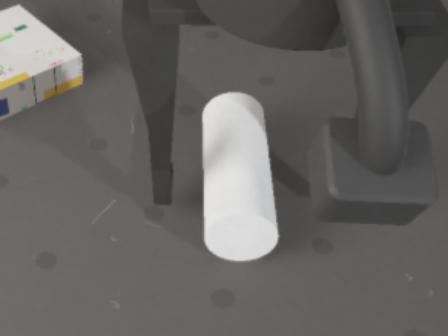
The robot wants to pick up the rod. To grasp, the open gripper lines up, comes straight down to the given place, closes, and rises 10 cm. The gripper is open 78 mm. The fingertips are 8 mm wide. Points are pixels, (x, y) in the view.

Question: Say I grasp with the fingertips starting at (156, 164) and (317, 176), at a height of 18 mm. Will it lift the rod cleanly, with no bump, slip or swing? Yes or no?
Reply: Yes
